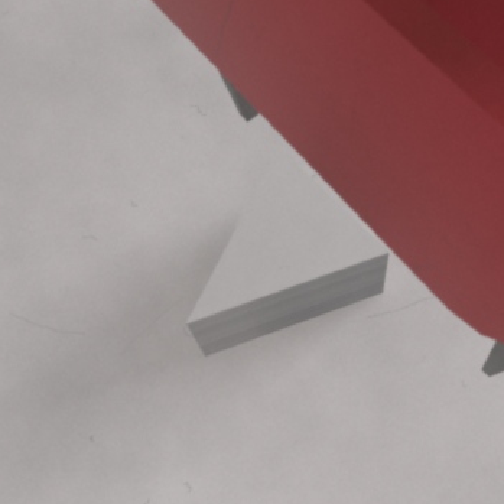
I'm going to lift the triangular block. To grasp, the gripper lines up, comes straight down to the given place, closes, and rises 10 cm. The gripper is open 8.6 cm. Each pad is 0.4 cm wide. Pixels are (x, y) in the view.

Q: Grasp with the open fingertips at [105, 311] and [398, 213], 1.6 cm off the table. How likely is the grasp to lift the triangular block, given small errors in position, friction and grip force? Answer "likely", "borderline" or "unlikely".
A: borderline
